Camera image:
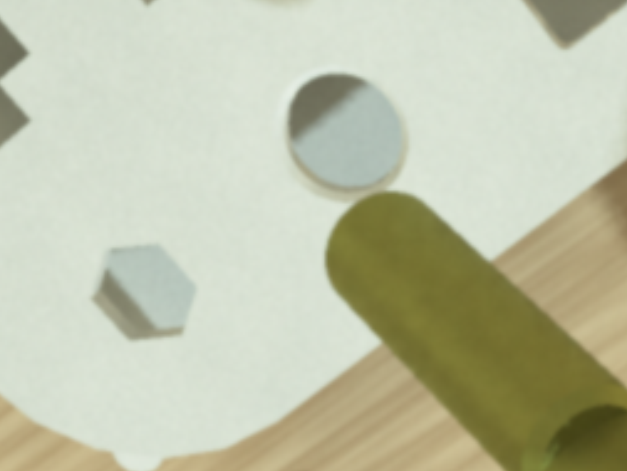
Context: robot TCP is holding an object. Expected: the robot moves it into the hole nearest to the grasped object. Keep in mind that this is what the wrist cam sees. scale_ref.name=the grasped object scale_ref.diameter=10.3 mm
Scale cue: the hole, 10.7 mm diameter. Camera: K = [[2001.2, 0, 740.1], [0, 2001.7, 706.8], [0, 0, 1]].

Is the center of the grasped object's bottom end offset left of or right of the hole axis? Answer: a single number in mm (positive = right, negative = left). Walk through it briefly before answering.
Leading end at [379, 246], hole at [341, 135]
Gap along the axis ≈ 23.2 mm
Pushed straight in, it lands at [419, 174]
Its miss has a component of 75.2 px right
Scale that way ≈ 11.05 px/mm
Offset = 75.2 / 11.05 = 6.8 mm
So: 6.8
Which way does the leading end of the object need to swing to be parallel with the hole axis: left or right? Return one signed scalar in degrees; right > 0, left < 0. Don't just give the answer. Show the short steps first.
Leading end at [379, 246]
30 mm back along its center line: [551, 415]
If it were straight, that would be at [309, 372]
The difference has a component of 226.7 px right
At about 14.42 px/mm, that's 226.7 / 14.42 = 15.7 mm
Its back end leans asin(15.7 / 30) = 32° that way, so its leading end points left
So: 32
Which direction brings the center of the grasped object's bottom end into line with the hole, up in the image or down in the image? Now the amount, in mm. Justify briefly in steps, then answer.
Leading end at [379, 246], hole at [341, 135]
Gap along the axis ≈ 23.2 mm
Pushed straight in, it lands at [419, 174]
Its miss has a component of 39.4 px down in the image
Scale that way ≈ 11.19 px/mm
Offset = 39.4 / 11.19 = 3.5 mm
So: 3.5 mm up
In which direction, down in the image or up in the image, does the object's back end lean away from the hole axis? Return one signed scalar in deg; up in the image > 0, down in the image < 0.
-10
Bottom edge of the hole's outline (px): [346, 194]
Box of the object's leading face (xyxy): [331, 198, 426, 294]
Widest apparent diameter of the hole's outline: 125 px
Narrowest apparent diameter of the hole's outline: 113 px
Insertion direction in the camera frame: [0.00, -0.48, 0.88]
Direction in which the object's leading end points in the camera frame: [-0.52, -0.55, 0.65]
